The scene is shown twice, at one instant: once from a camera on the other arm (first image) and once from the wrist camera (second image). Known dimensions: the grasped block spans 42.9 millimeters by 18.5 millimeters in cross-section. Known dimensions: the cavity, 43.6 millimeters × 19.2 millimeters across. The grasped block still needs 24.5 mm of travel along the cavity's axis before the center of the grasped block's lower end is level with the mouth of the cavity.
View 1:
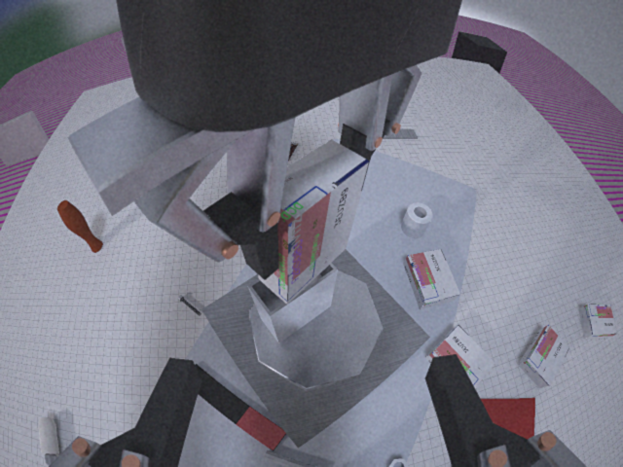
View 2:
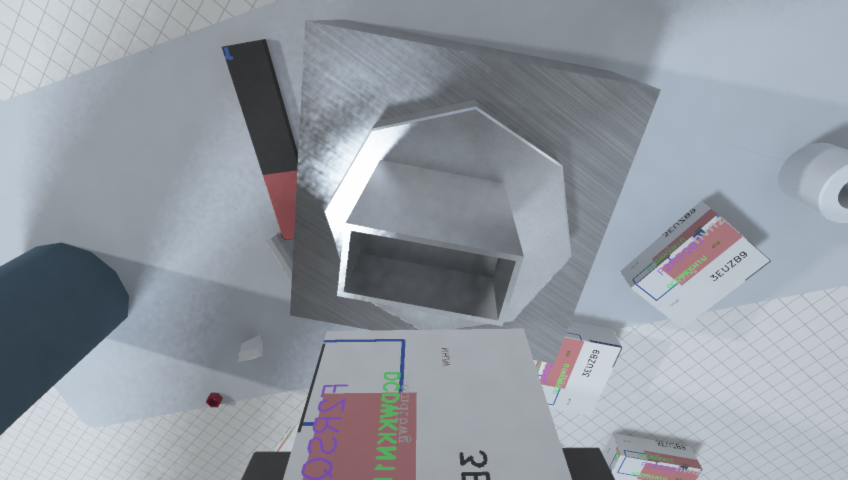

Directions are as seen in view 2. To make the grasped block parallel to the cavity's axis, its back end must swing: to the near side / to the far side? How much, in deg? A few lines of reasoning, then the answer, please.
If it were straight, the grasped block would be seen about 41° from end-on
It's seen about 42° from end-on
Its back end leans 42 - 41 = 1° to the far side, so its leading end points to the near side
Final answer: near side, 1°

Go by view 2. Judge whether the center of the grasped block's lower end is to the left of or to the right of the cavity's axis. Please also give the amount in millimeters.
right, 1.8 mm

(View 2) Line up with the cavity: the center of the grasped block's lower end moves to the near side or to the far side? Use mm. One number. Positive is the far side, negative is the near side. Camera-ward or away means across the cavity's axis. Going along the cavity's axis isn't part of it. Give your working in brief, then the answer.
View 2: leading end at (425, 361), cavity at (427, 277)
View 1: leading end at (304, 263), cavity at (292, 277)
Let g be the gap along the axis, d the offset away from view 2's camera, and s the offset to the right in view 2
s ≈ 1.8 mm
In view 2 it looks 19.1 mm out along the axis: 0.51 g + 0.86 d - 0.01 s = 19.1
In view 1 it looks 6.4 mm out along the axis: 0.45 g - 0.72 d + 0.53 s = 6.4
Solving: g = 24.5 mm, d = 7.7 mm
Final answer: -7.7

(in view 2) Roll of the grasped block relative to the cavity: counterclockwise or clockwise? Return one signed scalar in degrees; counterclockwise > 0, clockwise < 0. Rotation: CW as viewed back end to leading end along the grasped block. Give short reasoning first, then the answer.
Across its leading end, its midline runs from (331, 362) to (519, 360)
Matched to the cavity, that would run from (331, 349) to (516, 373)
So it's rolled about 11° counterclockwise
Final answer: 11
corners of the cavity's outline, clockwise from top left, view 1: (251, 286), (313, 246), (333, 269), (270, 312)
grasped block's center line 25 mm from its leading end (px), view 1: (307, 232)
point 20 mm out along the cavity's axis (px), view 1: (291, 260)
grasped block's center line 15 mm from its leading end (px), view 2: (426, 413)
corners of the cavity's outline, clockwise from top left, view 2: (350, 230), (516, 261), (498, 320), (343, 292)
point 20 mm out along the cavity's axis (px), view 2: (421, 321)
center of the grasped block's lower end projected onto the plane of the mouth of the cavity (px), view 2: (431, 301)
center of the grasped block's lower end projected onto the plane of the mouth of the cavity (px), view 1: (304, 285)
